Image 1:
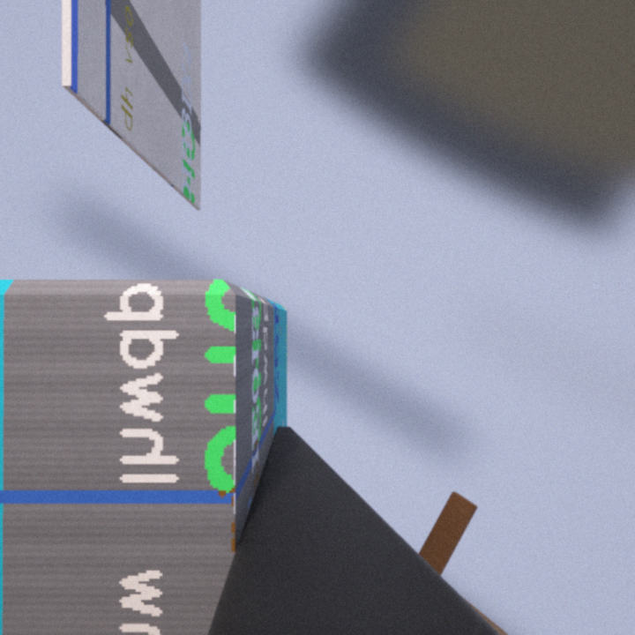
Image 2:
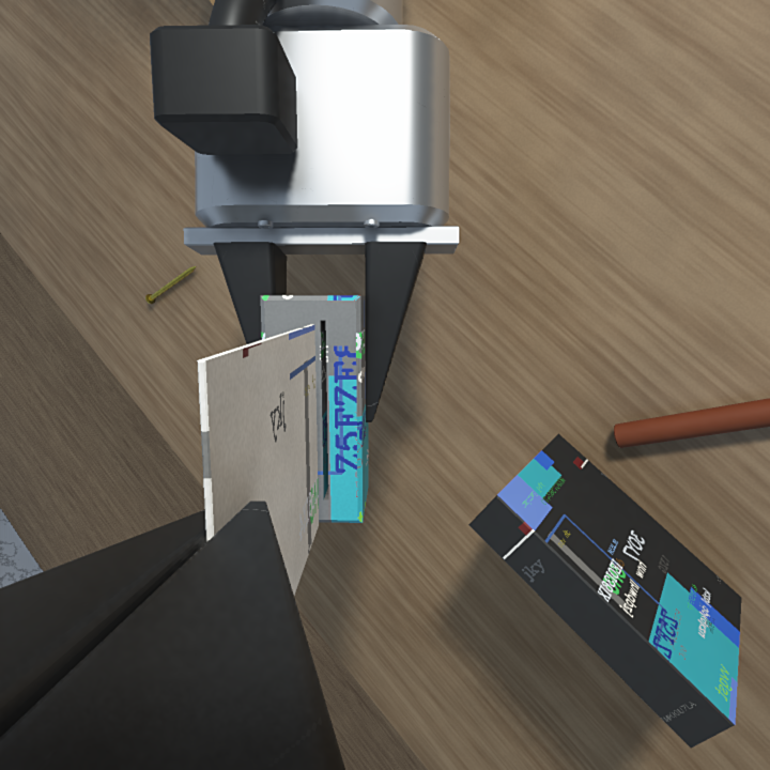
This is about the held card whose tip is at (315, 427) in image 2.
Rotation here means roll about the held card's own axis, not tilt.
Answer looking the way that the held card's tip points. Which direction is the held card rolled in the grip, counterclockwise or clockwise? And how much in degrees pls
0.0°
